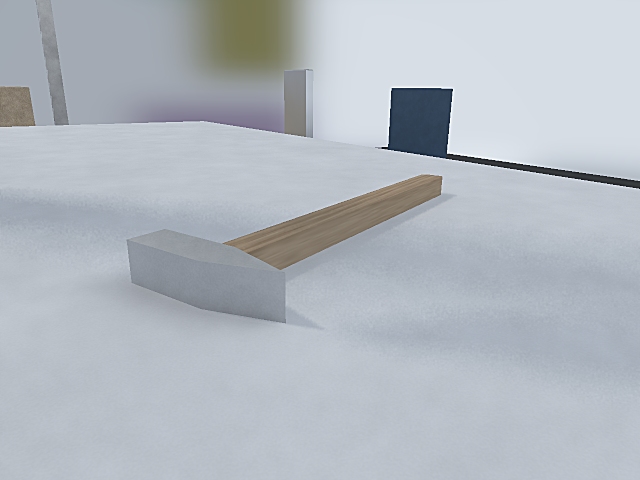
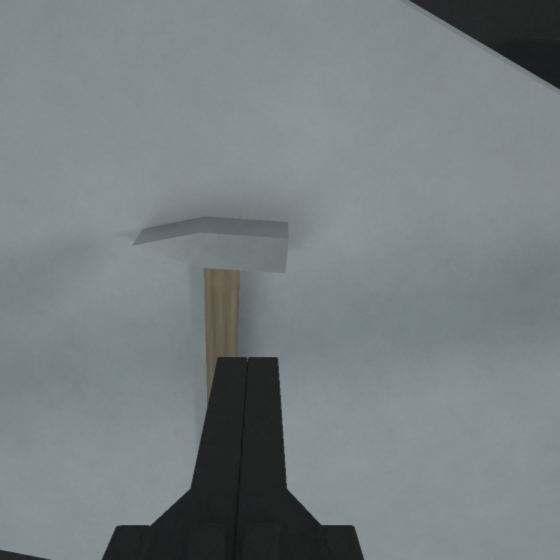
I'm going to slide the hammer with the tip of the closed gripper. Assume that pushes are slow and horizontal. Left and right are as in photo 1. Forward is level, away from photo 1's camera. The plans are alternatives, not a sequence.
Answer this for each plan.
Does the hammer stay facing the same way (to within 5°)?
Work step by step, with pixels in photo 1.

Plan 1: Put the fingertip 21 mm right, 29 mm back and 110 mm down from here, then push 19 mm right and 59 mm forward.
Center of mass: [235, 256]
Path: [169, 312] to [248, 256]
Looking along the push, its line passes 1 mm right of the center of mass.
That leaves almost no lever to turn it.
Answer: Yes.

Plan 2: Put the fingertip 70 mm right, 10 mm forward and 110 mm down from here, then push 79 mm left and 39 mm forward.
Center of mass: [235, 256]
Path: [310, 273] to [157, 242]
Looking along the push, its line passes 5 mm right of the center of mass.
Pushing on the right turns it counterclockwise.
Answer: No.

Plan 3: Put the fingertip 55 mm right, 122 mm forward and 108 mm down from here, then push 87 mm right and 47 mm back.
Center of mass: [235, 256]
Path: [292, 206] to [442, 228]
Looking along the push, its line passes 98 mm left of the center of mass.
Pushing on the left turns it clockwise.
Answer: No.
